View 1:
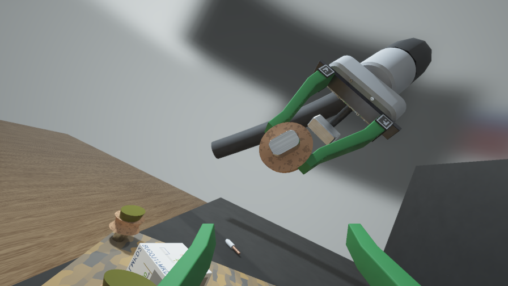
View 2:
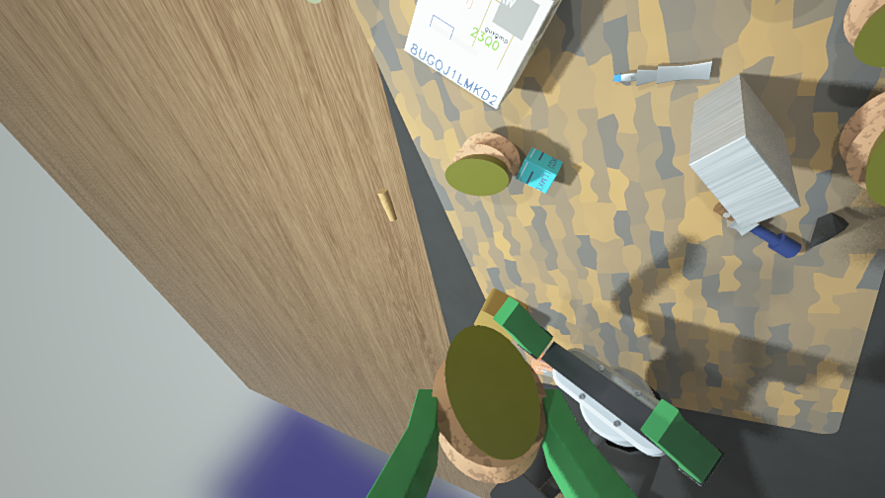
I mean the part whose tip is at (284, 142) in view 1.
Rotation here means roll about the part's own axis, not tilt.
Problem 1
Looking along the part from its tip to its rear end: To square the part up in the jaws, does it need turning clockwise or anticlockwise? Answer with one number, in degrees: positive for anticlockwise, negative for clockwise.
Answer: 13
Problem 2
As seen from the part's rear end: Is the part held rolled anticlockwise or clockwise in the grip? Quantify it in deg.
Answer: 13° anticlockwise
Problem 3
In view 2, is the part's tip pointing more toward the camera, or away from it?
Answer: Away
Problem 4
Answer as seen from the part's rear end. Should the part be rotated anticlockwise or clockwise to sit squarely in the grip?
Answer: Clockwise
